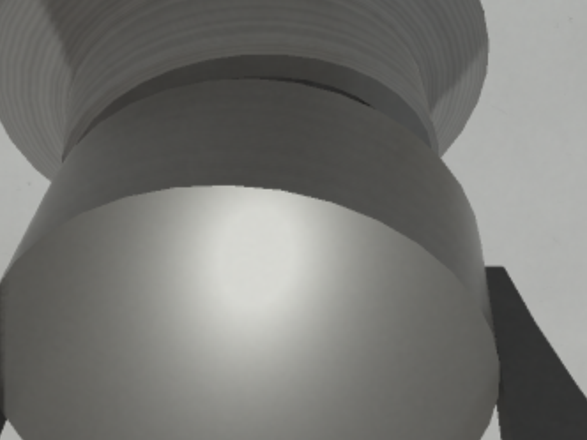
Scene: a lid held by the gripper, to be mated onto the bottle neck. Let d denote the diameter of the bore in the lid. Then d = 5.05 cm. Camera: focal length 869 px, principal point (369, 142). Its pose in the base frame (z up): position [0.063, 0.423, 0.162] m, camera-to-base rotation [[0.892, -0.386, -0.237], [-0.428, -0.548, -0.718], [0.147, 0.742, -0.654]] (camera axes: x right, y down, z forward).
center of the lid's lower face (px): (263, 265)
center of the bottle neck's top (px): (257, 187)
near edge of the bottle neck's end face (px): (246, 54)
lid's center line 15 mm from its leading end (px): (249, 358)
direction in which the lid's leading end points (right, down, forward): [0.01, -0.56, 0.83]
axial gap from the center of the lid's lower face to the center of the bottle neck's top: 12.6 mm
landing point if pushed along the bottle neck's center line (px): (257, 187)
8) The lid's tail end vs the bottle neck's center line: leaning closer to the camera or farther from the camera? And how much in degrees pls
closer, 14°
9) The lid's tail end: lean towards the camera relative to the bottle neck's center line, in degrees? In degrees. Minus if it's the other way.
14
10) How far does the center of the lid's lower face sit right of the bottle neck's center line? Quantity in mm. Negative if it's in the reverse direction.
0.0
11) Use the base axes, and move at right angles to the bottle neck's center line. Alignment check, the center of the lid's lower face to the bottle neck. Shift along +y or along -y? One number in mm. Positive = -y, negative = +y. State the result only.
0.0
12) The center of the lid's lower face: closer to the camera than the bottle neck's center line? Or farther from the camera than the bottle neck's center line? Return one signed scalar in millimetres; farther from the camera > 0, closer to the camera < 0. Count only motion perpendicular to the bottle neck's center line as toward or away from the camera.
0.0
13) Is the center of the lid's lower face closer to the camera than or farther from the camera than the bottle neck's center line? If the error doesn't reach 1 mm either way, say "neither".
neither
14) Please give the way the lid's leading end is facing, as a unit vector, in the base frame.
[0.03, -0.29, -0.96]
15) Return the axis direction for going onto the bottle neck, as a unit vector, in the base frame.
[0.00, 0.00, -1.00]
